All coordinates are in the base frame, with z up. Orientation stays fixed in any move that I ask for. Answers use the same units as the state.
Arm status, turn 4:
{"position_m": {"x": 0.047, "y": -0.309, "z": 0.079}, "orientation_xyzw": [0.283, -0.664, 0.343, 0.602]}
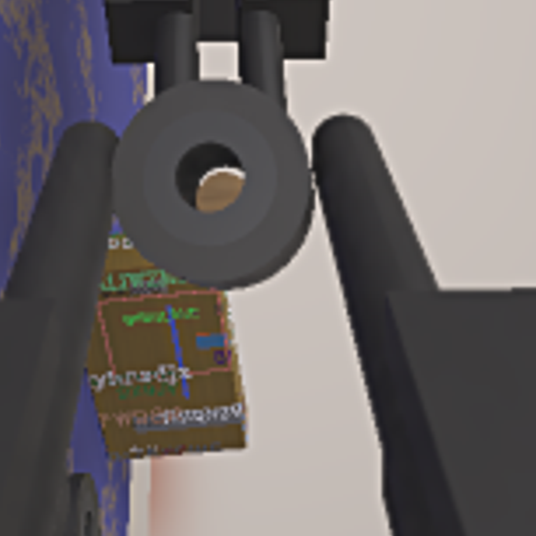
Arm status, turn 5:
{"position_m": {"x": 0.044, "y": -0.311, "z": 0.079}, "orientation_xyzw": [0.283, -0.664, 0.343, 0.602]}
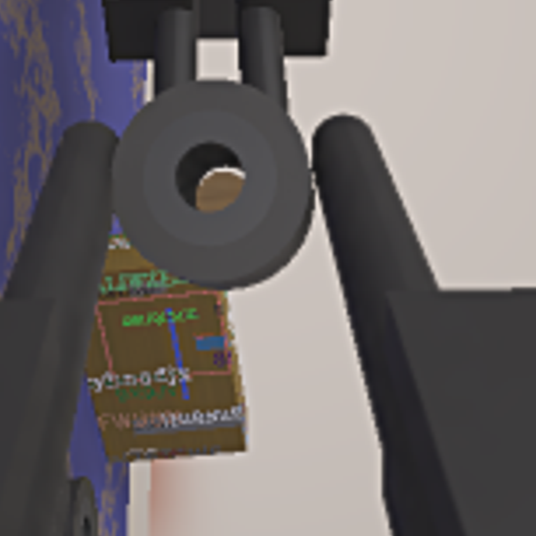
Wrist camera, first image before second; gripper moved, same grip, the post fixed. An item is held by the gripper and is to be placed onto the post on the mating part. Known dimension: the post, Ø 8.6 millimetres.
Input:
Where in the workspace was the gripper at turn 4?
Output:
{"x": 0.047, "y": -0.309, "z": 0.079}
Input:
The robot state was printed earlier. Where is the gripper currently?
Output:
{"x": 0.044, "y": -0.311, "z": 0.079}
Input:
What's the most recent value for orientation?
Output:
[0.283, -0.664, 0.343, 0.602]
